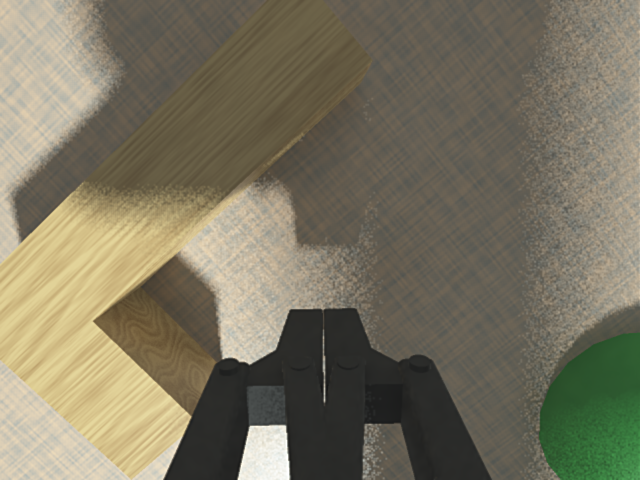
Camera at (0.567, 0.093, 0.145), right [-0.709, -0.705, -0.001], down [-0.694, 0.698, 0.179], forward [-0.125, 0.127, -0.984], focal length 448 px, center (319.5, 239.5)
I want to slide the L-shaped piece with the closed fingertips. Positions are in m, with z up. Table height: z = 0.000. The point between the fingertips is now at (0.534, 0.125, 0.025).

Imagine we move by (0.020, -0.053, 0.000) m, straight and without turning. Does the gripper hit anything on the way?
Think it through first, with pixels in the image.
Path of the gripper's tip: (323, 324) to (412, 134)
Height above the table: 0.025 m to 0.025 m
Nothing is in the way.
Answer: No
